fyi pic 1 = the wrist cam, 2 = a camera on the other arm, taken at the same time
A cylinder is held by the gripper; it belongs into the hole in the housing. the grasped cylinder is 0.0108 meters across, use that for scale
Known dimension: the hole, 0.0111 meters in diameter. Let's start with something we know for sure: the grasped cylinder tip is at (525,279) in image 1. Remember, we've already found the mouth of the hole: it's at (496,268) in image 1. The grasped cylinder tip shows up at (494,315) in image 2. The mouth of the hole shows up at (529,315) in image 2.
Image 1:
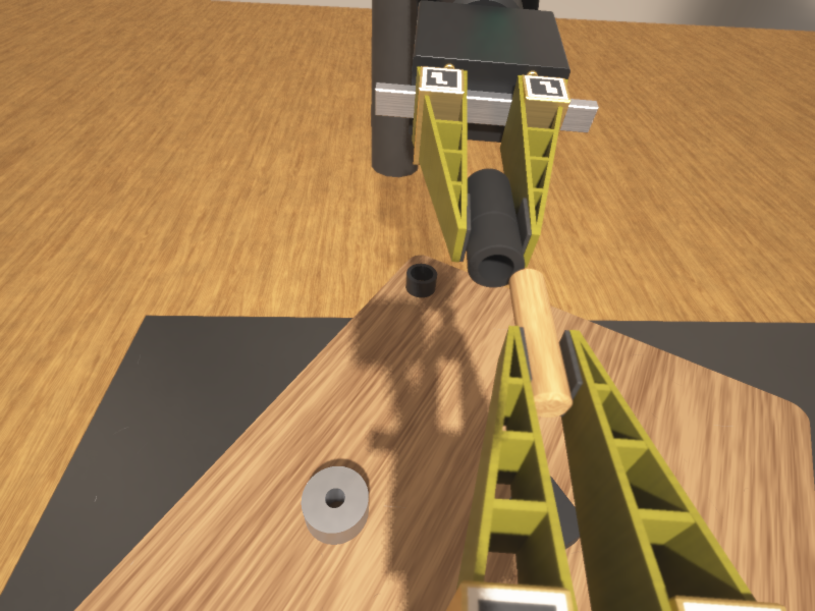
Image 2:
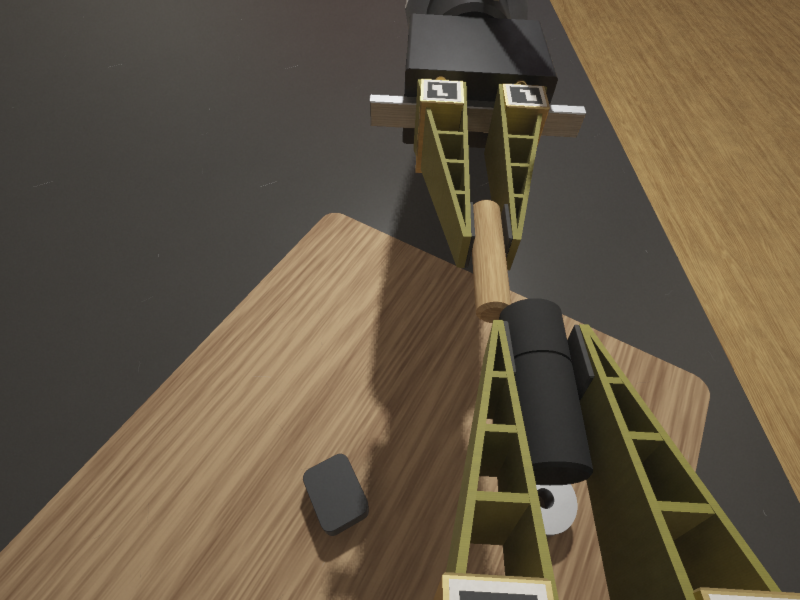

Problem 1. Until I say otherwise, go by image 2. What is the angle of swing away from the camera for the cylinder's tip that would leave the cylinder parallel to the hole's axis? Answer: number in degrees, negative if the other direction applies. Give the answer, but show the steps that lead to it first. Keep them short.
Tip at (494,315)
30 mm back along its center line: (487,242)
If it were straight, that would be at (487,242)
The difference has a component of 0.0 px away from the camera
At about 2.02 px/mm, that's 0.0 / 2.02 = 0.0 mm
Its back end leans asin(0.0 / 30) = 0° that way
Answer: 0
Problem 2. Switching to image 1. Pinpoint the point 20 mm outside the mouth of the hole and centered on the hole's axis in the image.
(501,315)
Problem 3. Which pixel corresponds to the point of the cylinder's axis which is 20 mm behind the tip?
(534,327)
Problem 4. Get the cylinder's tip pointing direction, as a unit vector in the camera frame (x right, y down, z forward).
[0.05, -0.72, 0.69]
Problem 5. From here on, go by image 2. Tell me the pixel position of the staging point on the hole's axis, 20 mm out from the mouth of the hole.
(522,263)
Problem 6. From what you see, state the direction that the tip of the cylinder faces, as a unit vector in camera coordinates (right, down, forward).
[-0.05, 0.81, -0.59]
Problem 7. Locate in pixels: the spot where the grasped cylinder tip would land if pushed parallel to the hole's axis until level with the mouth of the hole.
(494,318)
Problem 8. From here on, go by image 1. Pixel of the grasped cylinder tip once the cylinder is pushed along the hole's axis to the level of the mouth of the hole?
(525,276)
